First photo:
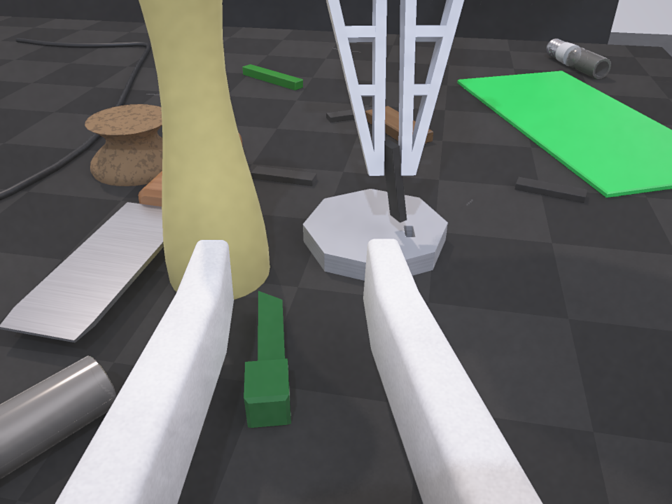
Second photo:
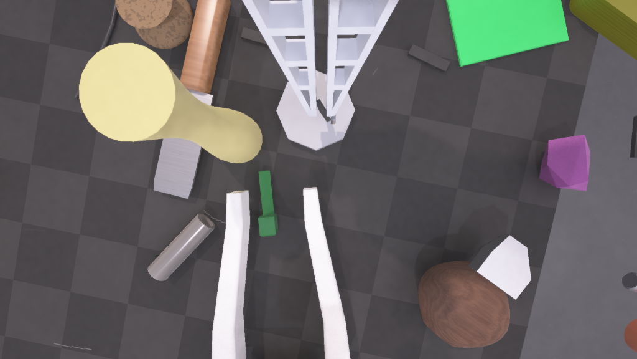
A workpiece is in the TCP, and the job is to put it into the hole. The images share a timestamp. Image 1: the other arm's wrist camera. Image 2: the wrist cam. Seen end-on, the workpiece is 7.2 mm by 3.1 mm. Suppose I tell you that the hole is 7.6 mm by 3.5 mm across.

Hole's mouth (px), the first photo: (409, 231)
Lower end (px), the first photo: (398, 217)
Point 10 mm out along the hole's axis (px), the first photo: (411, 207)
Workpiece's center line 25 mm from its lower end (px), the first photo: (391, 153)
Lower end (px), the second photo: (326, 116)
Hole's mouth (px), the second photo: (333, 118)
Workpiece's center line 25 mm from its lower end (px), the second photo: (320, 107)
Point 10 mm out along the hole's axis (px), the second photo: (333, 115)
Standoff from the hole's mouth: 5.8 mm
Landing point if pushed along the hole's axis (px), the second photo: (326, 118)
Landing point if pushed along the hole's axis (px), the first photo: (397, 230)
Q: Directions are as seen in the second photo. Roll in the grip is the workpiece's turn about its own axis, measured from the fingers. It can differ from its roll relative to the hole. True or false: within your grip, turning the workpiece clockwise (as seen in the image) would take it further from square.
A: False
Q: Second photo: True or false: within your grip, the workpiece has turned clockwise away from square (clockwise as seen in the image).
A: False
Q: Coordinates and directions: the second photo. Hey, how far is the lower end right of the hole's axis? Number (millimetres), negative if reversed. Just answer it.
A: -4.3
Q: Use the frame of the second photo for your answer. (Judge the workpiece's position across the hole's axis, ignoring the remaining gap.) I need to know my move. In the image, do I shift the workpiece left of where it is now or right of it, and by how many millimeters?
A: Right of it, 4.3 mm
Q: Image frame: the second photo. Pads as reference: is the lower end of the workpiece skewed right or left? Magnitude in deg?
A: Right, 9 deg
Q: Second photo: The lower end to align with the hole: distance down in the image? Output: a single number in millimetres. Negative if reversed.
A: 0.2
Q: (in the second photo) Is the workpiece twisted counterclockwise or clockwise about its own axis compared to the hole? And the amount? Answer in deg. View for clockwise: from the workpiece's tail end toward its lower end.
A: Counterclockwise, 25 deg
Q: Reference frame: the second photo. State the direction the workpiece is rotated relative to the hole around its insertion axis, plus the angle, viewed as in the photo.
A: counterclockwise, 25°
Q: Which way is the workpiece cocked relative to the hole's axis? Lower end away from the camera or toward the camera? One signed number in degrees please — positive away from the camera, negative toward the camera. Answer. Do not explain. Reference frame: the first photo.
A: 1
